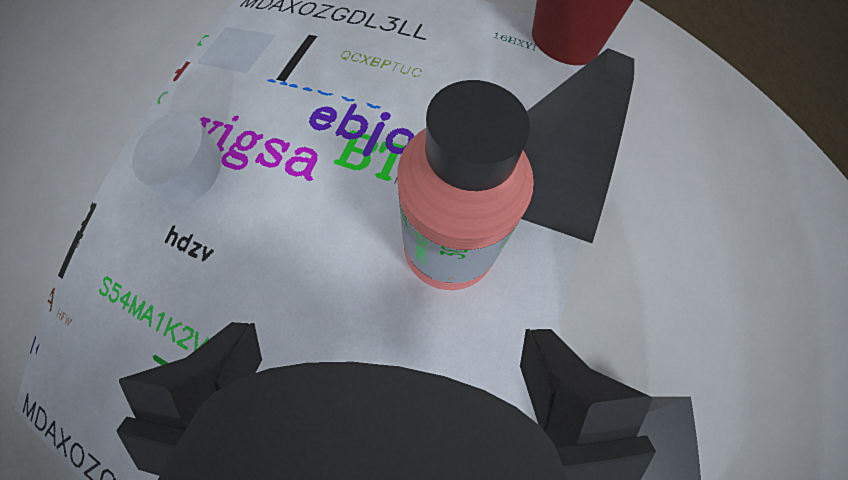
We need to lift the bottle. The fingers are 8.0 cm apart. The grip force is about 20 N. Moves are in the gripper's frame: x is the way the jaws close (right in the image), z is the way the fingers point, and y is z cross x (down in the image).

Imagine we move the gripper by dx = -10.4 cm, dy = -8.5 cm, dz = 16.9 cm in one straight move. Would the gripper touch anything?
Yes.

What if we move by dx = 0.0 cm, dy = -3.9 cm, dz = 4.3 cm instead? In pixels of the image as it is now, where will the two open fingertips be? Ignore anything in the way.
(285, 185) and (507, 187)

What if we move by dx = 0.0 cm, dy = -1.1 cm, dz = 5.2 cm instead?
(298, 246) and (497, 249)

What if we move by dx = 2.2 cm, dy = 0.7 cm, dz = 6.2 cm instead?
(356, 276) and (538, 278)

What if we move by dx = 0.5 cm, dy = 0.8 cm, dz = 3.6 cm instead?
(305, 307) and (513, 310)

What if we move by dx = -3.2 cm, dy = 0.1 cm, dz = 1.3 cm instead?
(189, 315) and (414, 327)

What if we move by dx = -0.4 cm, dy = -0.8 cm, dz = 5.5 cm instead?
(291, 250) and (485, 253)

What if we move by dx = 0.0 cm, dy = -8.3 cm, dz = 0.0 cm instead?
(226, 52) and (551, 49)
